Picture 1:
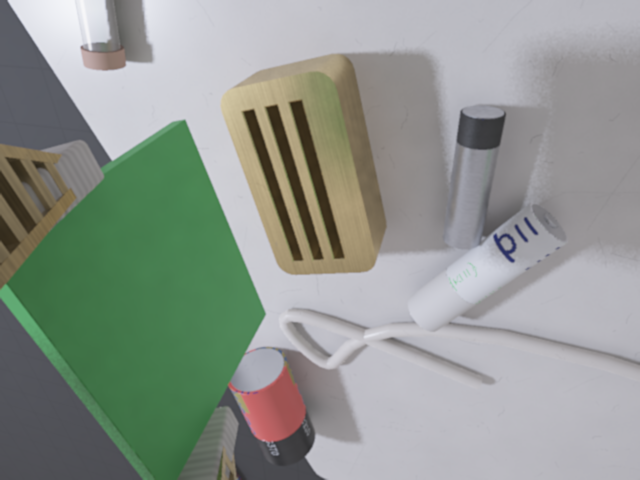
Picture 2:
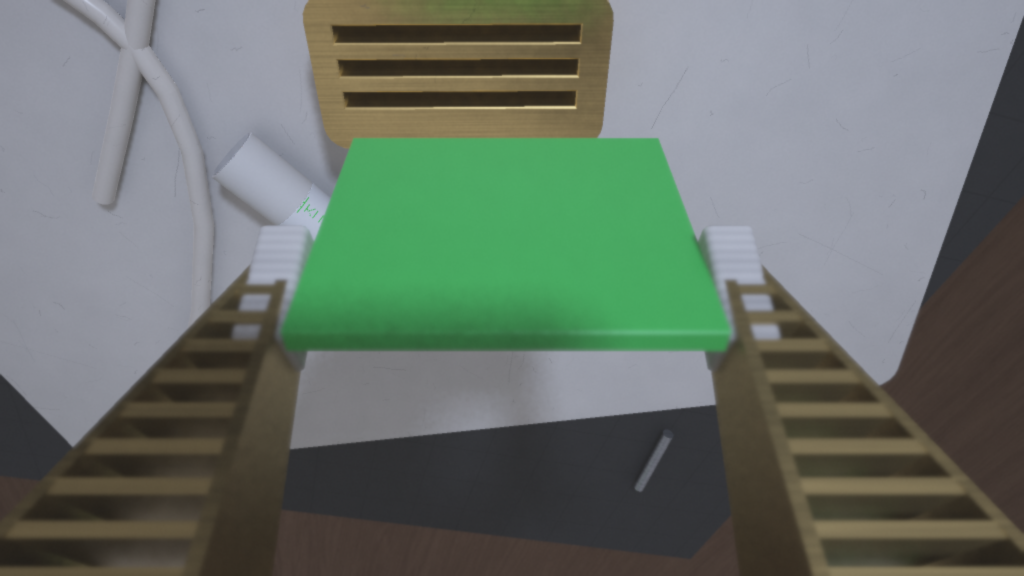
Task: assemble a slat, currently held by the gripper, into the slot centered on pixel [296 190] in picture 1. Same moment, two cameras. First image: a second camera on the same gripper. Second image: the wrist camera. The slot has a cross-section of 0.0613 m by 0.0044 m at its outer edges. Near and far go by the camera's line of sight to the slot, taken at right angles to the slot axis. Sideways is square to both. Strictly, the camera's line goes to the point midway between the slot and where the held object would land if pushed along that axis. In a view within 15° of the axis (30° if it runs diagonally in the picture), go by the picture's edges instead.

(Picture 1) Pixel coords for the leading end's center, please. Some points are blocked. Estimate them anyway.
(225,228)
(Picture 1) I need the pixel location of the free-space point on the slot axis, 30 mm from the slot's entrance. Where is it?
(265,235)
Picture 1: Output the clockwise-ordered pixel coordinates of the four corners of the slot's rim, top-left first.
(265,107), (277,105), (323,260), (313,260)
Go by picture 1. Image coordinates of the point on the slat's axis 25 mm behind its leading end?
(176,287)
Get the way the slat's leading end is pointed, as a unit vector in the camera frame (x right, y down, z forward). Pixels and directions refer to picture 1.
[0.27, -0.55, 0.79]
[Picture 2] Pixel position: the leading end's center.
(505,146)
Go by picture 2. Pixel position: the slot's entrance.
(458,68)
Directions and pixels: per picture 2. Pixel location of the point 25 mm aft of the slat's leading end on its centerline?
(505,216)
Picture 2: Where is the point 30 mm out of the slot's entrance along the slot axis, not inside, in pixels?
(452,122)
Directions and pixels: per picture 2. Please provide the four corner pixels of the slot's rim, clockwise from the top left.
(337,60), (578,59), (577,75), (340,77)
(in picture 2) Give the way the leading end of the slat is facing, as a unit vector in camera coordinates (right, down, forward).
[0.00, -0.64, 0.77]
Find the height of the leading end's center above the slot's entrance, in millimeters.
44.8
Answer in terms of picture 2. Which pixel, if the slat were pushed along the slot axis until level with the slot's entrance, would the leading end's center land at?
(503,60)
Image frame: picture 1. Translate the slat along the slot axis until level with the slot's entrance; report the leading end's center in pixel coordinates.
(282,161)
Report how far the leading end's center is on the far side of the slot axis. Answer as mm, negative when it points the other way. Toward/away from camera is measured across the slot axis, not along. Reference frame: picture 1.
-5.8
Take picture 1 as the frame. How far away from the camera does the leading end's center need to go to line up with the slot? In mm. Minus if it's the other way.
5.8
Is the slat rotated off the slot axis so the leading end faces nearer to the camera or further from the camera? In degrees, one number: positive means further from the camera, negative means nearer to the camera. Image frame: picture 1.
-1
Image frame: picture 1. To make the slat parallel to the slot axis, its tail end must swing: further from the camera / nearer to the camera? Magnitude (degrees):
1° nearer
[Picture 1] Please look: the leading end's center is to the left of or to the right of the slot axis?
left
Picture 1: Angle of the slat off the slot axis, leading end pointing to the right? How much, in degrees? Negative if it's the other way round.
0
